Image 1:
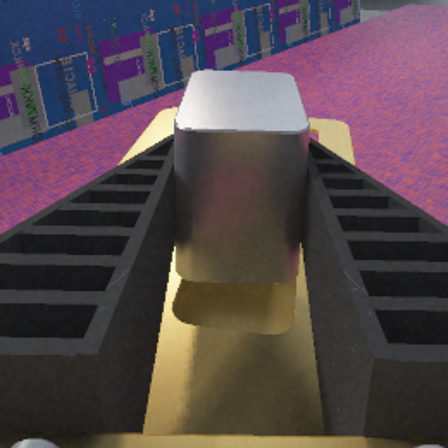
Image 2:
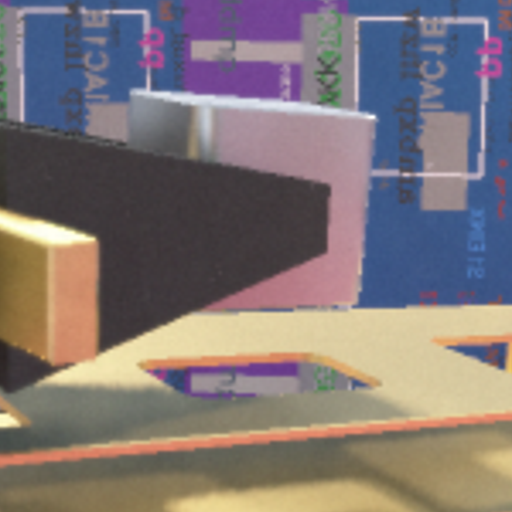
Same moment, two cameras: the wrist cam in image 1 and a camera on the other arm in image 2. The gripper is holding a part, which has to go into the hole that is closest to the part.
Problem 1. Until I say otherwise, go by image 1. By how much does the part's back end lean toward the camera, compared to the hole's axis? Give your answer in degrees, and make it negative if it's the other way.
-1
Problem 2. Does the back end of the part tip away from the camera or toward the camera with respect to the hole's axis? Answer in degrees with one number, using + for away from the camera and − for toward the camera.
1
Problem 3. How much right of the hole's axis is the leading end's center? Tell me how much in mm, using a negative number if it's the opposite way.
-1.1
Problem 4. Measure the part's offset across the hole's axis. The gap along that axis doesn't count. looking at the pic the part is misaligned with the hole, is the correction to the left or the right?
to the right
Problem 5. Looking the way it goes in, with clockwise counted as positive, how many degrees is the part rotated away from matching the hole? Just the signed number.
-8
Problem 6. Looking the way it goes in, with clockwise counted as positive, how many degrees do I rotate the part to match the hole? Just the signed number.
+8
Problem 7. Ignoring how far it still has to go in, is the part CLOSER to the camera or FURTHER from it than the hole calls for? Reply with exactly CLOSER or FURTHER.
CLOSER
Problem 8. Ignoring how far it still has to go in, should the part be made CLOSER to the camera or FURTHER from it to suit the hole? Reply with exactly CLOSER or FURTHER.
FURTHER
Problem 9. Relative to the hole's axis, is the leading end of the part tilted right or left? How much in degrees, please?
0°
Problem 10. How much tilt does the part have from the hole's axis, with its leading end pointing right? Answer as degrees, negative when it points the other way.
0
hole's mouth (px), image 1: (241, 267)
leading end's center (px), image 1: (238, 228)
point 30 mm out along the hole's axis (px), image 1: (244, 159)
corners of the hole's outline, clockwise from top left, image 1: (203, 216), (299, 226), (293, 338), (165, 321)
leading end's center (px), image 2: (241, 293)
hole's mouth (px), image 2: (260, 373)
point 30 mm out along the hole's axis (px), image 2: (271, 205)
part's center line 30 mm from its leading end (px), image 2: (254, 118)
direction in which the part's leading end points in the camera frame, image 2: [-0.11, 0.95, 0.28]
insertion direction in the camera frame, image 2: [-0.10, 0.95, 0.28]
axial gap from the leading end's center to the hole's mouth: 14.5 mm
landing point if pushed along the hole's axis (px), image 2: (236, 374)
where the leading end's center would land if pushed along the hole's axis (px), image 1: (236, 280)
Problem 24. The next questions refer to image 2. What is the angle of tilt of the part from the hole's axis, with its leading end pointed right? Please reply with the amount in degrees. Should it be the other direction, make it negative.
-1
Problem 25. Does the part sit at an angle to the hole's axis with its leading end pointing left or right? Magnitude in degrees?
left, 1°
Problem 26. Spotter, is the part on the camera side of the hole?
Yes
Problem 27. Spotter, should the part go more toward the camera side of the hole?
No
